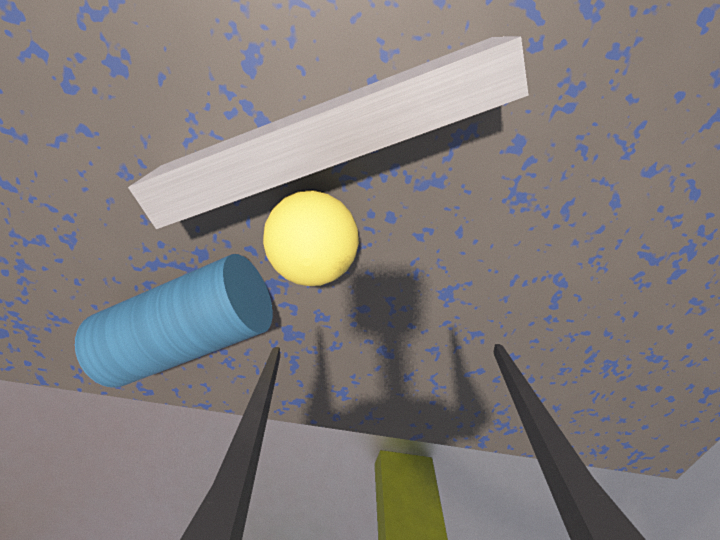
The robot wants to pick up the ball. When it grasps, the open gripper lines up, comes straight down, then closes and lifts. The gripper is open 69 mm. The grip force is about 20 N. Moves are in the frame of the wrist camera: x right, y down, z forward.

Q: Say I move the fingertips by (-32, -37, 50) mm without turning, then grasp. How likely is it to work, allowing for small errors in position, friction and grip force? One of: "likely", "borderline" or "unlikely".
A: likely

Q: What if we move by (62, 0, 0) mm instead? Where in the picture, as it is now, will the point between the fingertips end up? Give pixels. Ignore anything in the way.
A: (581, 349)

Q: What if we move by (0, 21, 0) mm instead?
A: (387, 414)

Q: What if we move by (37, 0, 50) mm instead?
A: (463, 327)

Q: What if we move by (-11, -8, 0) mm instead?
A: (353, 324)
